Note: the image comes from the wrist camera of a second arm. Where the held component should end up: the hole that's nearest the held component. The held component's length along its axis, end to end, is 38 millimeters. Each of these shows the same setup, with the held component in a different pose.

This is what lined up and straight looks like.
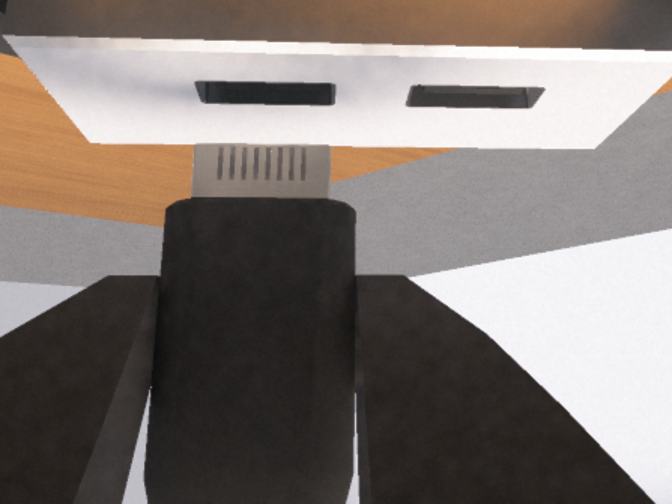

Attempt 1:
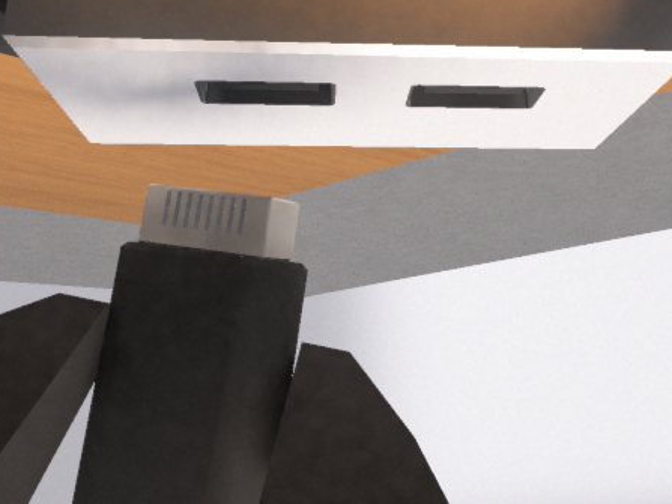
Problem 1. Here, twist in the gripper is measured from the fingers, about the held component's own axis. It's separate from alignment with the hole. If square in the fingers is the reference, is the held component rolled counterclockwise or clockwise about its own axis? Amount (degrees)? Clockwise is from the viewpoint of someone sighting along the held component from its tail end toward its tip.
Counterclockwise, 21.4 degrees
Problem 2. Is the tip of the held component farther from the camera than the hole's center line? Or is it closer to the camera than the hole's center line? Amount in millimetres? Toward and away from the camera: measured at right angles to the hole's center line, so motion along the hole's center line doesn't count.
Closer, 2.2 mm
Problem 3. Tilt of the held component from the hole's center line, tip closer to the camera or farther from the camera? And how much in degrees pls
Closer, 10.0 degrees
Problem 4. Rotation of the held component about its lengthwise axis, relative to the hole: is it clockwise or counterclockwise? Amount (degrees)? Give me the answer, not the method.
Counterclockwise, 22.8 degrees

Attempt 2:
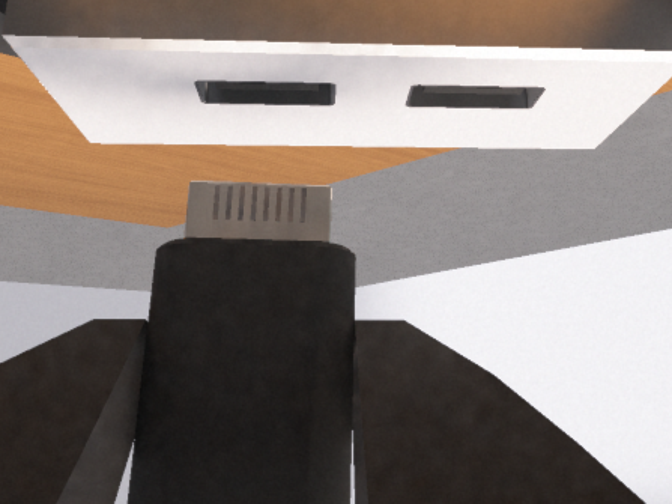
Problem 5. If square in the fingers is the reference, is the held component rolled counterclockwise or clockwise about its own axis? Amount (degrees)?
Clockwise, 2.7 degrees
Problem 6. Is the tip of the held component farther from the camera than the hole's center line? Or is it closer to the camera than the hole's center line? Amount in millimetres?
Closer, 2.6 mm
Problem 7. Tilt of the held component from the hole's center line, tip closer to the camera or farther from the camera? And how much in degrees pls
Farther, 3.6 degrees
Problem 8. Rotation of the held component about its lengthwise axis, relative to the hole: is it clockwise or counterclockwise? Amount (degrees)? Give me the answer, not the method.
Clockwise, 2.6 degrees

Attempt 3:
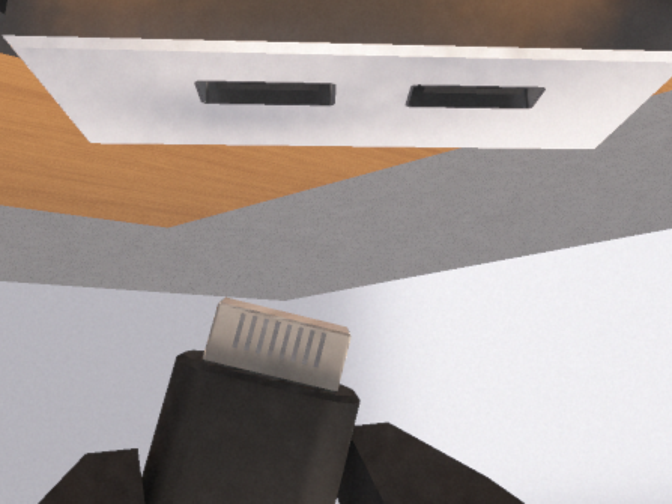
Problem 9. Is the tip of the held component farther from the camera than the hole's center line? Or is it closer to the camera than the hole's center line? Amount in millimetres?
Farther, 4.6 mm
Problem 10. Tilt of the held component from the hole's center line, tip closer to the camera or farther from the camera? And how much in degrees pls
Closer, 11.2 degrees
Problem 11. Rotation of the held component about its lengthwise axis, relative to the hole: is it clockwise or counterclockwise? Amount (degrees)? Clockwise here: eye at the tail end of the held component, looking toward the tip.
Clockwise, 2.2 degrees

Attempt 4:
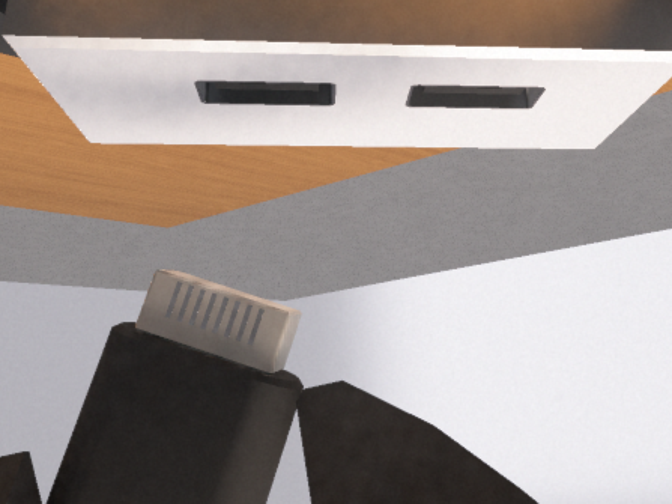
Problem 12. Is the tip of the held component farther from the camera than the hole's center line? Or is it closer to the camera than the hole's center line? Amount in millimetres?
Closer, 1.4 mm
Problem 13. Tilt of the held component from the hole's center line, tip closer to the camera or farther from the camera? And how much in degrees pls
Closer, 10.5 degrees
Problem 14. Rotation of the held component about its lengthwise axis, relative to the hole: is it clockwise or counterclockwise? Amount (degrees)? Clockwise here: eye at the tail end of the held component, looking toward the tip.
Counterclockwise, 7.7 degrees
